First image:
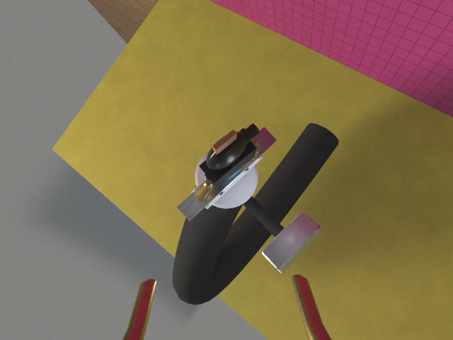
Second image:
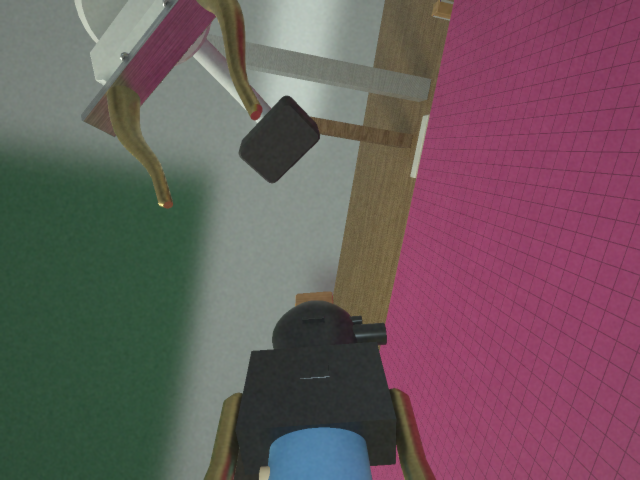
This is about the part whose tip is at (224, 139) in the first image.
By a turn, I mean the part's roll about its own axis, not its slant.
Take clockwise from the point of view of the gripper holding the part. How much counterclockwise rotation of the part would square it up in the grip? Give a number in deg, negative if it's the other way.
-3
